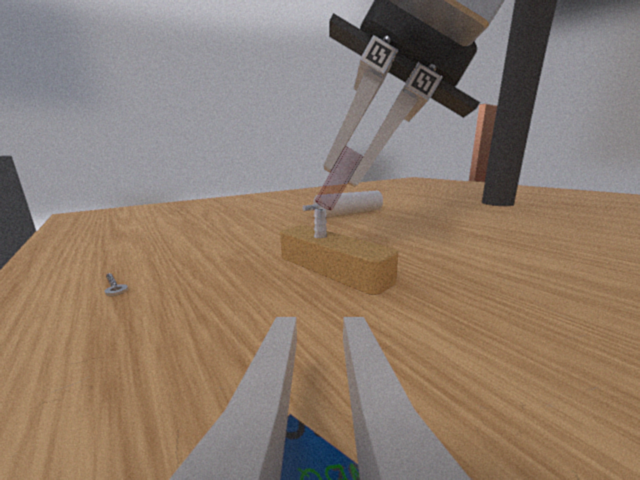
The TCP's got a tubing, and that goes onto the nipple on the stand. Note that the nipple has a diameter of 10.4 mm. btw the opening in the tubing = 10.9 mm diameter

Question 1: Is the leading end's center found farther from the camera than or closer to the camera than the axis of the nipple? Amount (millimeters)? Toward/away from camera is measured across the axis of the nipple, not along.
Can't tell exactly from this view: probably between 12.0 mm closer and 5.0 mm farther. A closer look or another angle would help.
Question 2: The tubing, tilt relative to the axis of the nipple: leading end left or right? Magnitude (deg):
30° left
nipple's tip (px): (320, 209)
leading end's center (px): (323, 205)
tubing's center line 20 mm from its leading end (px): (337, 181)
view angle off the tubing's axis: 79°
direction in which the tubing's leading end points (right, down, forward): [-0.48, 0.82, 0.30]
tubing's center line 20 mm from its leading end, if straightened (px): (323, 177)
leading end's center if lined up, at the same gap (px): (320, 203)
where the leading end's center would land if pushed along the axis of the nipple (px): (323, 212)
